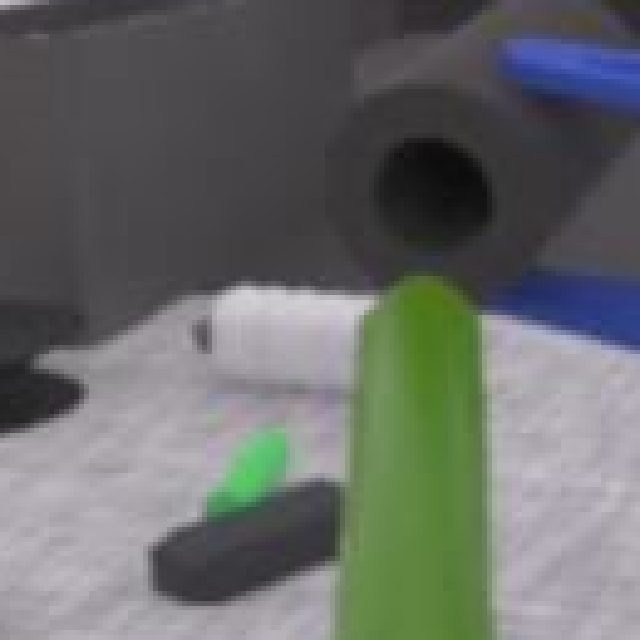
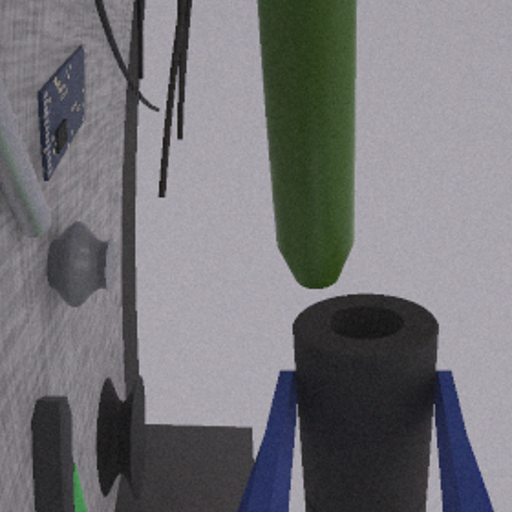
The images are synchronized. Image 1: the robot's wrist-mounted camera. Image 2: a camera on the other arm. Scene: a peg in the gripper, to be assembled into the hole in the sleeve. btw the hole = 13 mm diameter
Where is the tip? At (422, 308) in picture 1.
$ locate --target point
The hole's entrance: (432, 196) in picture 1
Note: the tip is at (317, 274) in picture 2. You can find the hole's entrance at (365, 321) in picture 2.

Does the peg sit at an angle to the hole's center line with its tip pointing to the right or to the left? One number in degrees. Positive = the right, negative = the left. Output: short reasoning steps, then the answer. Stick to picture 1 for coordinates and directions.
Tip at (422, 308)
50 mm back along its center line: (415, 591)
If it were straight, that would be at (201, 562)
The difference has a component of 203.2 px to the right
At about 12.55 px/mm, that's 203.2 / 12.55 = 16.2 mm
Its back end leans asin(16.2 / 50) = 19° that way, so its tip points to the left
=> -19

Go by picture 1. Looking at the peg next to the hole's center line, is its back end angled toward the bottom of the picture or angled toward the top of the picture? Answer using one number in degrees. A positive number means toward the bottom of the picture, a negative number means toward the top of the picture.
1

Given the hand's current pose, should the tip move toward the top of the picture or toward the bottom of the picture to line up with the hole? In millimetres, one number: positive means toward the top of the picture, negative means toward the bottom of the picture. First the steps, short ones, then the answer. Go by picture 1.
Tip at (422, 308), hole at (432, 196)
Gap along the axis ≈ 10.1 mm
Pushed straight in, it lands at (455, 271)
Its miss has a component of 72.2 px toward the bottom of the picture
Scale that way ≈ 8.98 px/mm
Offset = 72.2 / 8.98 = 8.0 mm
=> 8.0

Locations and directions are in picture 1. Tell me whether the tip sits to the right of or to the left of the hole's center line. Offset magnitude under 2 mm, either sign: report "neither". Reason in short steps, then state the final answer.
Tip at (422, 308), hole at (432, 196)
Gap along the axis ≈ 10.1 mm
Pushed straight in, it lands at (455, 271)
Its miss has a component of 23.1 px to the right
Scale that way ≈ 9.33 px/mm
Offset = 23.1 / 9.33 = 2.5 mm
=> right

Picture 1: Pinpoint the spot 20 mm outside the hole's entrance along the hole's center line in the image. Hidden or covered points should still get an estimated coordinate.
(360, 266)

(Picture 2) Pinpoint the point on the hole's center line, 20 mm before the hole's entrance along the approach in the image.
(365, 208)

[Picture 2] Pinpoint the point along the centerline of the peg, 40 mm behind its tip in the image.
(308, 30)

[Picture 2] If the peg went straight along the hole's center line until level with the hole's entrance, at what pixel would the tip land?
(319, 331)
